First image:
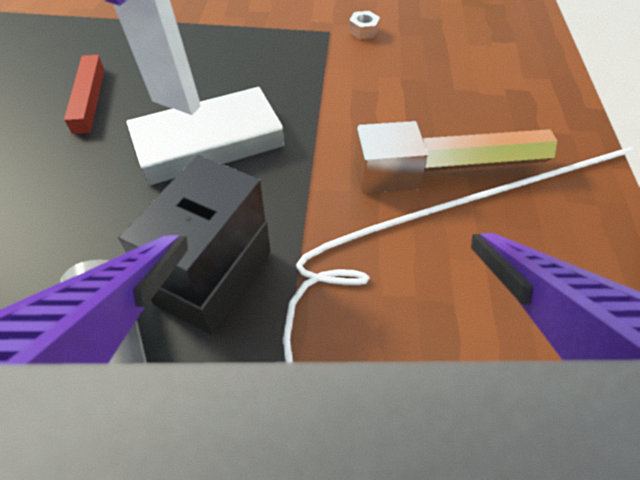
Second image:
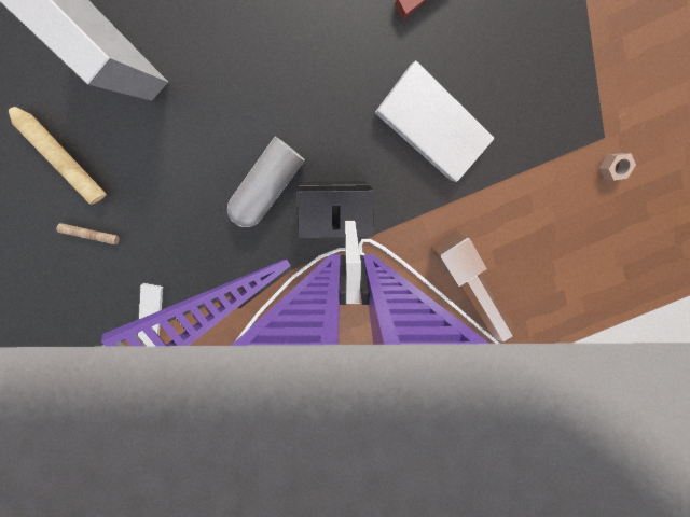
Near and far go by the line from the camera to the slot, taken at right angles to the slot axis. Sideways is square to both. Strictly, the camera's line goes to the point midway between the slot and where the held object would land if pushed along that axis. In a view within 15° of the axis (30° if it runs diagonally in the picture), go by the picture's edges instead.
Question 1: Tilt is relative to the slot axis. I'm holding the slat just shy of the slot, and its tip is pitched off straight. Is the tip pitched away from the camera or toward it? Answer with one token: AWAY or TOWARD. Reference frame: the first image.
AWAY
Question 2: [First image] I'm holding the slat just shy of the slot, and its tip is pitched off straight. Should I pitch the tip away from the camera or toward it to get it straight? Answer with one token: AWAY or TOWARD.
TOWARD
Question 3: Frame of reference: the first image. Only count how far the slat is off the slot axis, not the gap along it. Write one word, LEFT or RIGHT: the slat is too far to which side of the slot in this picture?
RIGHT
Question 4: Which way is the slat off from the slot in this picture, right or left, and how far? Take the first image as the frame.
Right, 4 mm
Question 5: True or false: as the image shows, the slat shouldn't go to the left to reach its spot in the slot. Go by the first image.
False
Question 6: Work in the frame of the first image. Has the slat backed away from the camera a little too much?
Yes
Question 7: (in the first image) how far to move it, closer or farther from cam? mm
closer, 4 mm
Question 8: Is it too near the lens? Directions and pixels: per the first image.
No
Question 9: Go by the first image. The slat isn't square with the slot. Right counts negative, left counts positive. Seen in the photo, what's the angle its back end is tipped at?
3°
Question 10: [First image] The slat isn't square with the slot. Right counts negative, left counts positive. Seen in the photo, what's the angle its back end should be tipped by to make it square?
-3°
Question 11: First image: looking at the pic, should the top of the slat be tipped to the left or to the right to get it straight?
right
